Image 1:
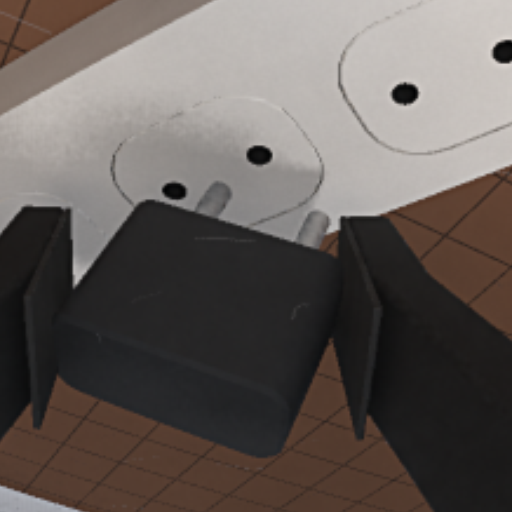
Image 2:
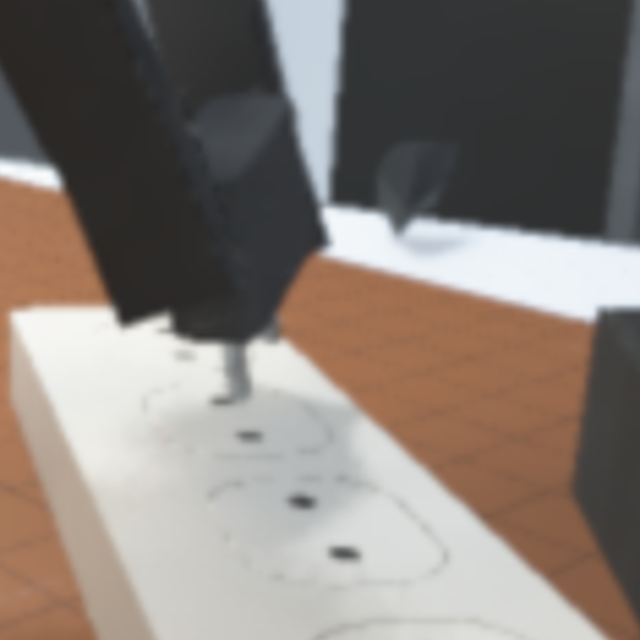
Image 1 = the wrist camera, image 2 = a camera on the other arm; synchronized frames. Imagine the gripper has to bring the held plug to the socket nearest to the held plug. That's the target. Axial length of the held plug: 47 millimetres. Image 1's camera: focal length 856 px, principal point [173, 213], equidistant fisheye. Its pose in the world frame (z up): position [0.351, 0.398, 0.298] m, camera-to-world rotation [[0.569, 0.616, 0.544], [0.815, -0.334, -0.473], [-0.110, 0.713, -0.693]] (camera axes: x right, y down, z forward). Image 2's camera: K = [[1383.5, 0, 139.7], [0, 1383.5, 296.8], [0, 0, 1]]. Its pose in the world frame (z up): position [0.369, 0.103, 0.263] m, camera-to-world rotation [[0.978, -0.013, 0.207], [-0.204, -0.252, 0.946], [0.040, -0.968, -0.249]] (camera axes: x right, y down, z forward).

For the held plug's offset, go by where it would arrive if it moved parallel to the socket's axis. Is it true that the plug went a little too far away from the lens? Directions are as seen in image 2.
Yes
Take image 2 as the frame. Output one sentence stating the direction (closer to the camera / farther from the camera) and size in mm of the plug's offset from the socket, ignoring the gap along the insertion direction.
The plug is 9.9 mm farther from the camera.
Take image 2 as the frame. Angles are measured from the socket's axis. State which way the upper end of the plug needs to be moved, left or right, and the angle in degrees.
Right, 10 degrees
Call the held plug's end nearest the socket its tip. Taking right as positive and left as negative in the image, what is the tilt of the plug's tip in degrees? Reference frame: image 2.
10°
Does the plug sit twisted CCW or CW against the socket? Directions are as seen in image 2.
It sits twisted 34° CW.
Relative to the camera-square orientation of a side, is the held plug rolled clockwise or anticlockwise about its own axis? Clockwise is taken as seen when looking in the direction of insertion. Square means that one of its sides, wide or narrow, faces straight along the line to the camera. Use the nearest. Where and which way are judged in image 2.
clockwise
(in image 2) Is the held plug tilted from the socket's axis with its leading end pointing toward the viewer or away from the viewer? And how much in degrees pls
away, 16°
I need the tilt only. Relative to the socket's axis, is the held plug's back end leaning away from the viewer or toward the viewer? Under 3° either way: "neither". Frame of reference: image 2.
toward
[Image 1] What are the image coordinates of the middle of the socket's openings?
[215, 173]
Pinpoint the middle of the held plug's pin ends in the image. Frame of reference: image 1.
[270, 203]
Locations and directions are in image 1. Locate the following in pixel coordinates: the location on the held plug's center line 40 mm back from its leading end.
[181, 358]
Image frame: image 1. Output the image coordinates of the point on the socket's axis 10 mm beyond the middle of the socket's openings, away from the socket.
[211, 211]
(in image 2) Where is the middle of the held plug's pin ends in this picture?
[256, 368]
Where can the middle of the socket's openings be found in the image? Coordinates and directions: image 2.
[235, 417]
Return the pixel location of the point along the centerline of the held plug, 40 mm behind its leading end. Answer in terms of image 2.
[227, 174]
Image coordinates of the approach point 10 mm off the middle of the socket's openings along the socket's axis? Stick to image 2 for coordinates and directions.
[238, 365]
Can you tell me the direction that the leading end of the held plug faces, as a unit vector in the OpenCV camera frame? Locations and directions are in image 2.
[0.17, 0.86, 0.48]
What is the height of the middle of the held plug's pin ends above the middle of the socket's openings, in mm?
6.6 mm
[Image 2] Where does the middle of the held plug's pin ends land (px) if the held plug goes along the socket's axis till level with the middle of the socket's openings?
[254, 401]
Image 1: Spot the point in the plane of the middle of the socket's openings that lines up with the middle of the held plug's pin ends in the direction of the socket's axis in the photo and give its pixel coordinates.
[271, 178]
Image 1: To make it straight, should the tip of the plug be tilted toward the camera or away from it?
The tip should be tilted 5° toward the camera.
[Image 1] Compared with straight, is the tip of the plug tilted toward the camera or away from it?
The tip is tilted 5° away from the camera.
